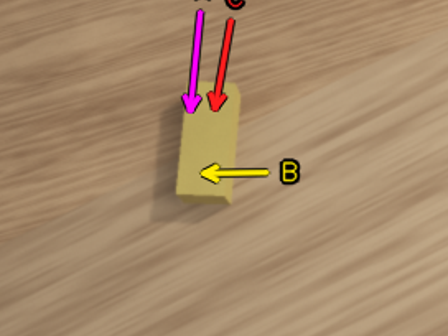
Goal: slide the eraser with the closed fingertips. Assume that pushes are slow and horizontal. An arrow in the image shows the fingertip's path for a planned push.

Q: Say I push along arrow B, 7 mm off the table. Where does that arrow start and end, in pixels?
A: From [266, 172] to [203, 173]

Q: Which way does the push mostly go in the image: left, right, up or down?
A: left

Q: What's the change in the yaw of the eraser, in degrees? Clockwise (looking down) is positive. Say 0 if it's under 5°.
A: 28
